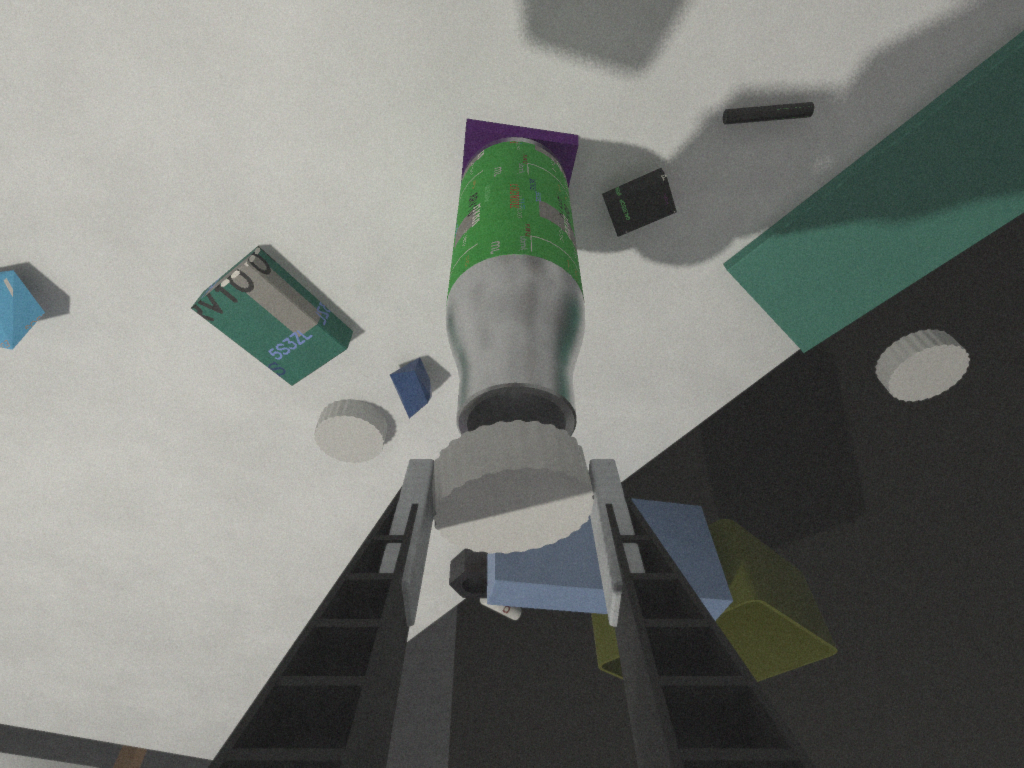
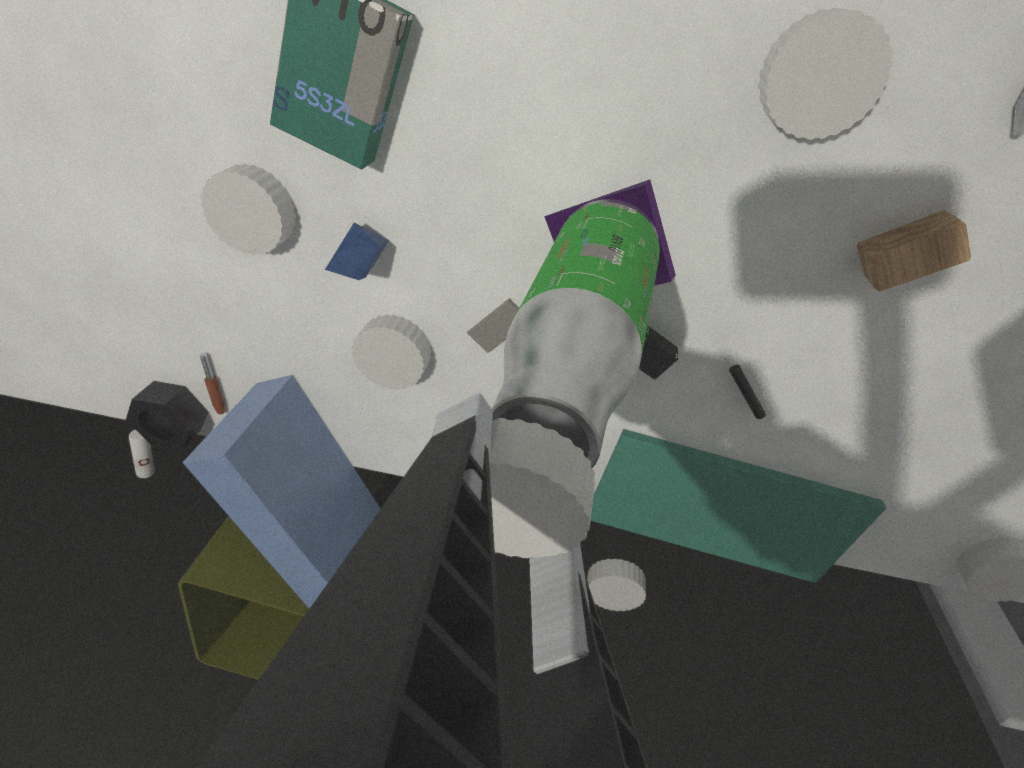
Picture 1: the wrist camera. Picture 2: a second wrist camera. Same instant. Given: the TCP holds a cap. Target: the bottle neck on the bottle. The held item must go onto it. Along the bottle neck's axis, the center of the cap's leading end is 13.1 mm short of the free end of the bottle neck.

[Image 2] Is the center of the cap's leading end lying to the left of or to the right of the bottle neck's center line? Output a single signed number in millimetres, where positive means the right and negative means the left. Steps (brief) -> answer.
Leading end at (519, 470), bottle neck at (541, 441)
Gap along the axis ≈ 13.1 mm
Pushed straight on, it lands at (531, 438)
Its miss has a component of 10.6 px to the left
Scale that way ≈ 3.52 px/mm
Offset = 10.6 / 3.52 = 3.0 mm
So: -3.0

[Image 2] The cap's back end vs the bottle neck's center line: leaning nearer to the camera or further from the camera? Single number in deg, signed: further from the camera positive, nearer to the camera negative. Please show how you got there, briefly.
Leading end at (519, 470)
10 mm back along its center line: (511, 501)
If it were straight, that would be at (508, 499)
The difference has a component of 1.8 px further from the camera
At about 2.46 px/mm, that's 1.8 / 2.46 = 0.7 mm
Its back end leans asin(0.7 / 10) = 4° that way, so its leading end points nearer to the camera
So: 4
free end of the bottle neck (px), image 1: (516, 425)
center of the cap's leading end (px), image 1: (509, 469)
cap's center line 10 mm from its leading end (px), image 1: (513, 501)
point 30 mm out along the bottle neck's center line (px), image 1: (517, 522)
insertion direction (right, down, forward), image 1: [0.00, -0.74, 0.68]
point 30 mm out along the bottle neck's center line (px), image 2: (512, 524)
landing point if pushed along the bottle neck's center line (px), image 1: (509, 430)

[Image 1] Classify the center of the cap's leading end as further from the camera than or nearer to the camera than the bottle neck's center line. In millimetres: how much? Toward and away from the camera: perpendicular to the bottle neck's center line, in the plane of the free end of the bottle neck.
2.2 mm further

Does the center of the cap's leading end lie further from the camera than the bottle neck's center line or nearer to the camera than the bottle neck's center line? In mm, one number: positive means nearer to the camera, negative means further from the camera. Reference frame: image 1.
-2.2

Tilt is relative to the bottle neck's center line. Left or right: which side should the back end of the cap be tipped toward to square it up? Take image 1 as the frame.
Left

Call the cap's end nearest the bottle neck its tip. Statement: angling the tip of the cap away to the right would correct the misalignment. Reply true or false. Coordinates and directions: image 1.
true
